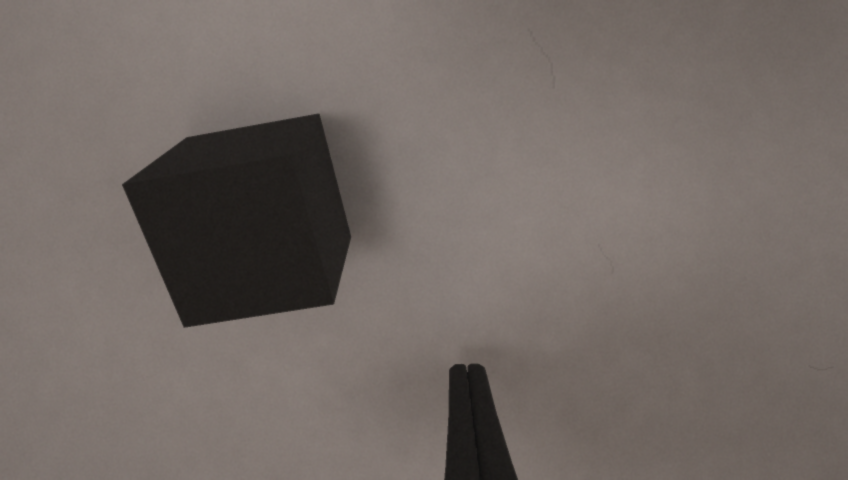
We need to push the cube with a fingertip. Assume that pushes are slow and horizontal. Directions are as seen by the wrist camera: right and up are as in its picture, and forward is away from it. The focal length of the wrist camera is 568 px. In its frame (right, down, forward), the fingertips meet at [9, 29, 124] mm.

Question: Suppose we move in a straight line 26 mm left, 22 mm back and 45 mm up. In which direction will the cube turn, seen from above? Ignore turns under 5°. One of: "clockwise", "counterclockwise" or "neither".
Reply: counterclockwise

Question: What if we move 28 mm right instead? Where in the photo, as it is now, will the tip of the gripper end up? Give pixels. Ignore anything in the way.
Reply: [593, 371]

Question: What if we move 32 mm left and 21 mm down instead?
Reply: [318, 468]
